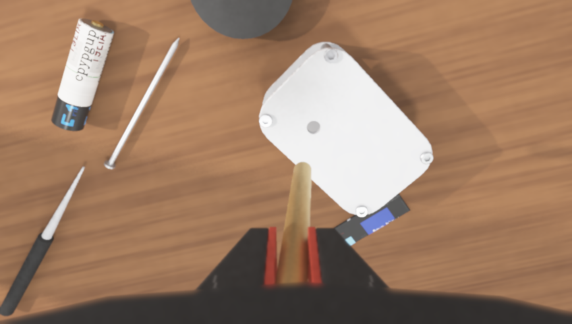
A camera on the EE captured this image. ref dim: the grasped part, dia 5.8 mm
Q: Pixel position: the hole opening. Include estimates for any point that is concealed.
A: [313, 127]

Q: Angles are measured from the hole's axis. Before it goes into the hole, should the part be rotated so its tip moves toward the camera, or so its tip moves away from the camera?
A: It should be rotated so its tip moves toward the camera.

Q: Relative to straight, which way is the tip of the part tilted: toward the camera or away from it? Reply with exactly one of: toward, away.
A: away

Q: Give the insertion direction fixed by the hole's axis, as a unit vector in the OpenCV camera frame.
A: [0.01, -0.38, 0.92]

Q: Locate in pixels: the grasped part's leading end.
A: [302, 169]

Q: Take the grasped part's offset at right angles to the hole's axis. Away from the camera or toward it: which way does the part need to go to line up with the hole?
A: away

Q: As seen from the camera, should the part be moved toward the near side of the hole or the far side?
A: far

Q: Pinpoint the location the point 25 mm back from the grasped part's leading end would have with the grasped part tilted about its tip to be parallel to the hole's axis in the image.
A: [305, 207]

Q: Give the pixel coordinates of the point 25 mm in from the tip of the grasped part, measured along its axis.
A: [299, 201]

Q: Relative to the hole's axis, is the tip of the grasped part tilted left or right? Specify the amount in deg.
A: 3° right

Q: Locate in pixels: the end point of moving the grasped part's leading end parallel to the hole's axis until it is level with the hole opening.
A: [299, 127]

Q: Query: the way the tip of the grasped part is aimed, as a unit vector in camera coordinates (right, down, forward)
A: [0.07, -0.32, 0.95]

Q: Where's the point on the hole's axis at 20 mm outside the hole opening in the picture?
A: [316, 143]

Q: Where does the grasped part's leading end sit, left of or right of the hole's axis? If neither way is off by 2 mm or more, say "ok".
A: left

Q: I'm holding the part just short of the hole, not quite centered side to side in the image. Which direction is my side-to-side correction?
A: Rightward.
